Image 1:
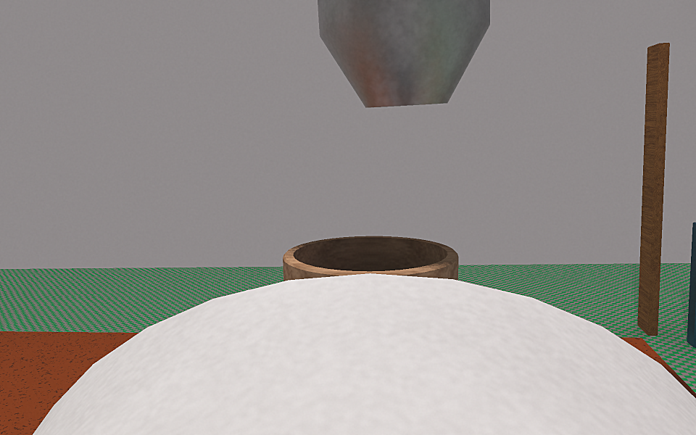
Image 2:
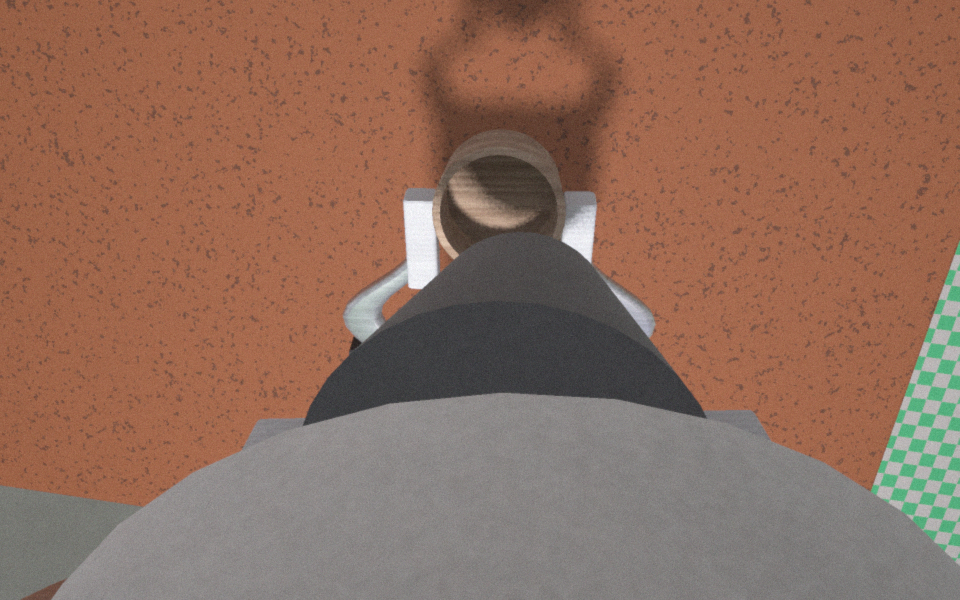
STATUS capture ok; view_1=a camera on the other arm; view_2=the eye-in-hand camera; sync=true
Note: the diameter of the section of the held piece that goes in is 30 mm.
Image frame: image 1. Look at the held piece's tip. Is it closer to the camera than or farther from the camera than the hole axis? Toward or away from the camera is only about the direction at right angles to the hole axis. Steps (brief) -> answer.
Image 1: tip at (406, 105), hole at (370, 252)
Image 2: tip at (524, 279), hole at (498, 214)
Let g be the gap along the axis, d the offset away from image 1's camera, and s the offset to the right in image 1
s ≈ 7.1 mm
In image 1 it looks 26.6 mm out along the axis: 0.98 g + 0.22 d - 0.01 s = 26.6
In image 2 it looks 14.6 mm out along the axis: 0.25 g - 0.97 d - 0.04 s = 14.6
Solving: g = 29.0 mm, d = -7.9 mm
=> Closer
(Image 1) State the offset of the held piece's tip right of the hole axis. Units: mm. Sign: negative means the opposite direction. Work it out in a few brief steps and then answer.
Tip at (406, 105), hole at (370, 252)
Gap along the axis ≈ 29.1 mm
Pushed straight in, it lands at (406, 261)
Its miss has a component of 36.2 px right
Scale that way ≈ 5.08 px/mm
Offset = 36.2 / 5.08 = 7.1 mm
=> 7.1
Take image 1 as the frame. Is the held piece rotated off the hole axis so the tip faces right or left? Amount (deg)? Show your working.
Tip at (406, 105)
10 mm back along its center line: (404, 48)
If it were straight, that would be at (406, 48)
The difference has a component of 2.0 px left
At about 5.61 px/mm, that's 2.0 / 5.61 = 0.4 mm
Its tail end leans asin(0.4 / 10) = 2° that way, so its tip points right
=> Right, 2°
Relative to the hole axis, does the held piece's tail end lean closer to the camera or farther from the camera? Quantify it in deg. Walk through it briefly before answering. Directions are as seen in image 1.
If it were straight, the held piece would be seen about 92° from end-on
It's seen about 90° from end-on
Its tail end leans 92 - 90 = 2° closer to the camera, so its tip points farther from the camera
=> Closer, 2°
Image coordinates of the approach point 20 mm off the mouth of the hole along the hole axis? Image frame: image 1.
(368, 153)
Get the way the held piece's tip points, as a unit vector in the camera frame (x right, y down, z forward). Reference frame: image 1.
[0.06, 0.98, 0.18]
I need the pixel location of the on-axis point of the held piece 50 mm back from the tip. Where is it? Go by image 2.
(515, 380)
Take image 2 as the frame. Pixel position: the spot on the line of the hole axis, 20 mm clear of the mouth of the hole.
(496, 234)
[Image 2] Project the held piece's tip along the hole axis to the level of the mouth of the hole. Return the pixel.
(523, 243)
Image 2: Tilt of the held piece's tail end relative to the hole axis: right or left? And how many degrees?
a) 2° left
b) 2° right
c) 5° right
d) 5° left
a
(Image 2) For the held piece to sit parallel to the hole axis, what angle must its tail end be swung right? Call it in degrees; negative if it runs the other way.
2
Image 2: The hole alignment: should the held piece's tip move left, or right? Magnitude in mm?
Left, 6.9 mm
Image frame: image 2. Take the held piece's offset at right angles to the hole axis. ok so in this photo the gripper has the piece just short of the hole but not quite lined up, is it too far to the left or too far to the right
too far to the right
